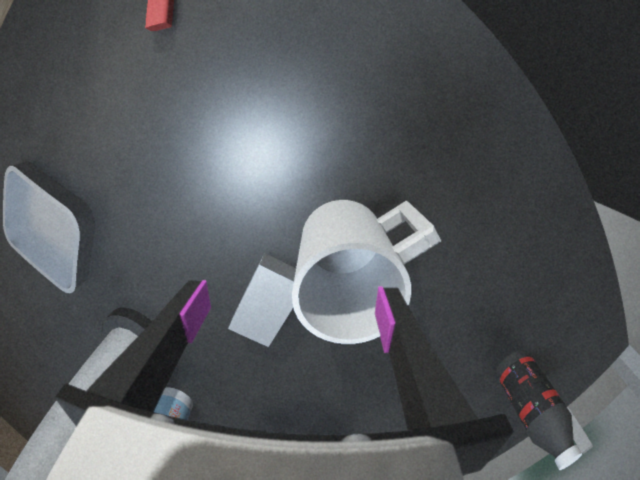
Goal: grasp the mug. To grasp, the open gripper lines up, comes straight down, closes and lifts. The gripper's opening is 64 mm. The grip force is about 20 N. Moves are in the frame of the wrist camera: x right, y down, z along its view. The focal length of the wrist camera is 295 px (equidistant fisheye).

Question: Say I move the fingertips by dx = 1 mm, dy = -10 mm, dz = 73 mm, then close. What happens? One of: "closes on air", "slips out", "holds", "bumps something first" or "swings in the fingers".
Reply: holds
